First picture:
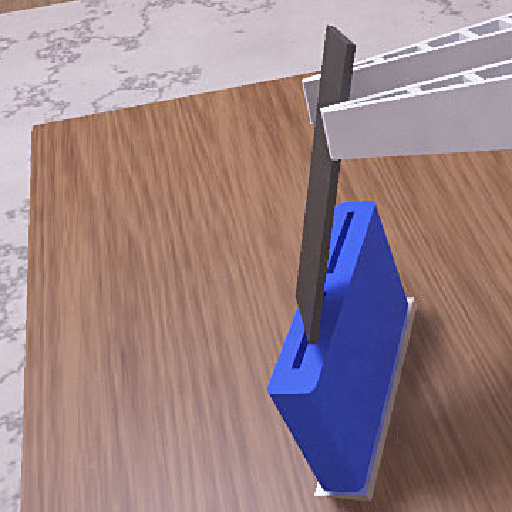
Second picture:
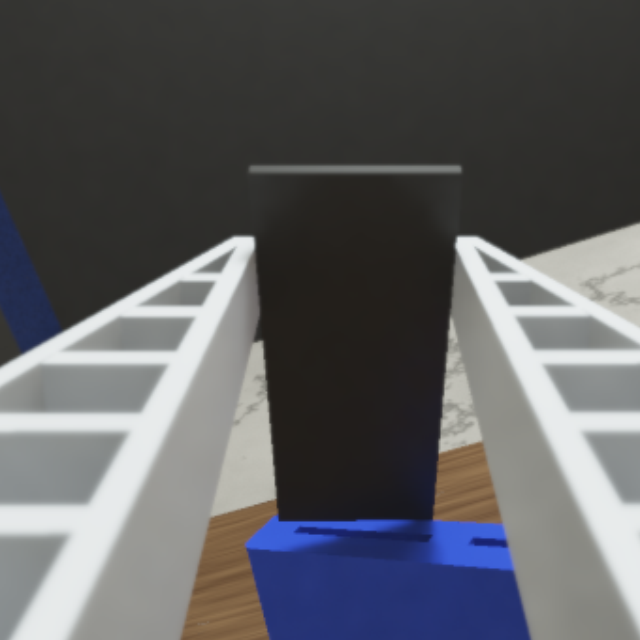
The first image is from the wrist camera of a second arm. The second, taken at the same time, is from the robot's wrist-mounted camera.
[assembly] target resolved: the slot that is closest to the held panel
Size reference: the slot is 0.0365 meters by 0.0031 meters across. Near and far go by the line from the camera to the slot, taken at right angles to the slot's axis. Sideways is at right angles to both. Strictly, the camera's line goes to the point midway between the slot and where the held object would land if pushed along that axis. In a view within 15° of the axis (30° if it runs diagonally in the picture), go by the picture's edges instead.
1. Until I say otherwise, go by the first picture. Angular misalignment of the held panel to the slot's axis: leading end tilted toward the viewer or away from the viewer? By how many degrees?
Toward, 10°
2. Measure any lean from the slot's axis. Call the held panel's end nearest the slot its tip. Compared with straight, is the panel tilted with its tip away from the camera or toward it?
It's tilted with its tip toward the camera.
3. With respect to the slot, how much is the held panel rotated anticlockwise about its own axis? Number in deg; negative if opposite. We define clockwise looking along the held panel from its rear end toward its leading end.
25
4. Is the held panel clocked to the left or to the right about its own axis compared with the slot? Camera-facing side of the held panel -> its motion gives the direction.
Right
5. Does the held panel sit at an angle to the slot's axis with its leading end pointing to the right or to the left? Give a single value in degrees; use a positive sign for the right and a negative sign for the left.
-28
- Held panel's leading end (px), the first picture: [305, 319]
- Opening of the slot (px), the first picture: [309, 328]
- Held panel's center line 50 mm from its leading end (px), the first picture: [322, 178]
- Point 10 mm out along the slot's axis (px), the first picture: [300, 308]
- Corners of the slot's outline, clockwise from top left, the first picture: [318, 291], [326, 291], [299, 369], [290, 369]
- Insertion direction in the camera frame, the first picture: [0.19, 0.71, 0.68]
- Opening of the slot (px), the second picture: [360, 533]
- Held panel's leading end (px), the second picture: [355, 516]
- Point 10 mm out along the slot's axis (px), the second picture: [350, 494]
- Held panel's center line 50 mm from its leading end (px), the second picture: [355, 360]
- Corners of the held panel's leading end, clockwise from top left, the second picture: [279, 512], [432, 511], [432, 521], [278, 521]
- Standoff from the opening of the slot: 4 mm
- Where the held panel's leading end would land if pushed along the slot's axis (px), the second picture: [359, 534]
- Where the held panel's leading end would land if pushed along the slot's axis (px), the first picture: [309, 328]
